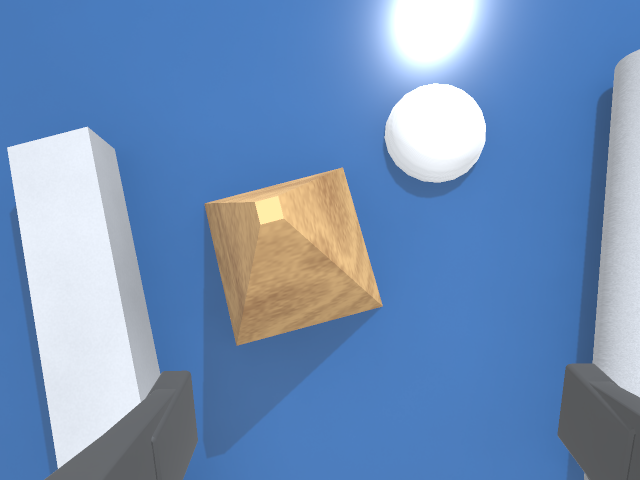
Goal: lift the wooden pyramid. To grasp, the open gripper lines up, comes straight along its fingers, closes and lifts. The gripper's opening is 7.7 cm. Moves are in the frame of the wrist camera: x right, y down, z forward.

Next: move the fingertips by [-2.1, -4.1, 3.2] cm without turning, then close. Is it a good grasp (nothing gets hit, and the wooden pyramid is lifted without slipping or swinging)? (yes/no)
yes
